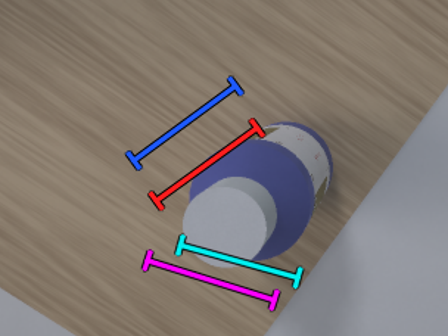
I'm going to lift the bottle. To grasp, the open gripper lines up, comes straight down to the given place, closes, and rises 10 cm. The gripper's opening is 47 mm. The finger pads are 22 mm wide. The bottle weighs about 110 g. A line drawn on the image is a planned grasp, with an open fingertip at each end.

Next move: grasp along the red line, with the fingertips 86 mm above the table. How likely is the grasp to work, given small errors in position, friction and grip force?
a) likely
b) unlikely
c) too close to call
b
